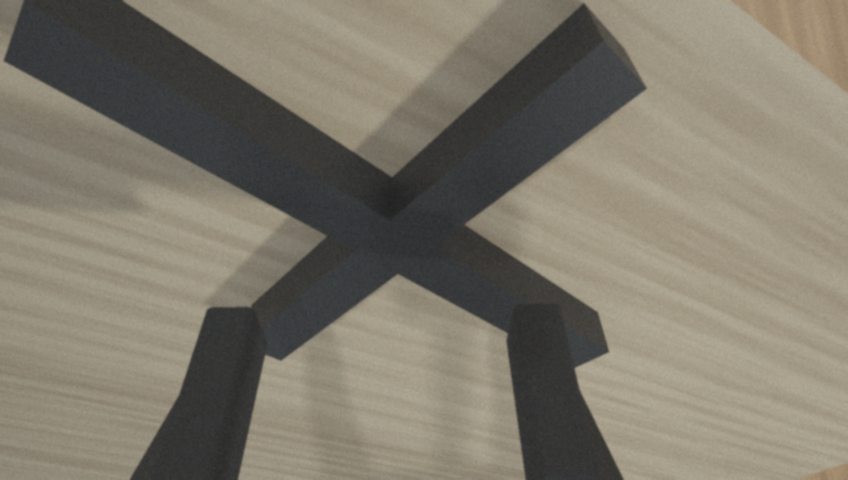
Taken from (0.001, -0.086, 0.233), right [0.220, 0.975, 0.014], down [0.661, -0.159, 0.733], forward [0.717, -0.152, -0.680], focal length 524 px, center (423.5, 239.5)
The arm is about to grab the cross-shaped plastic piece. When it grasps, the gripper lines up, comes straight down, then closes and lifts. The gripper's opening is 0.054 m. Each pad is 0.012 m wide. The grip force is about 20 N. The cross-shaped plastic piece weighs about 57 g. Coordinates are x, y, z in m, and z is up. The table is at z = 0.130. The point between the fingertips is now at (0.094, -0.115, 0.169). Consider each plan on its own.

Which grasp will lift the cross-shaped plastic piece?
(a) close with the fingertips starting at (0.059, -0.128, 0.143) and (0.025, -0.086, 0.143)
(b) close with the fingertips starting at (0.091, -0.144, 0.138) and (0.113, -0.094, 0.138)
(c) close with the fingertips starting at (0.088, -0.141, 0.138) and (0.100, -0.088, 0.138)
(c)
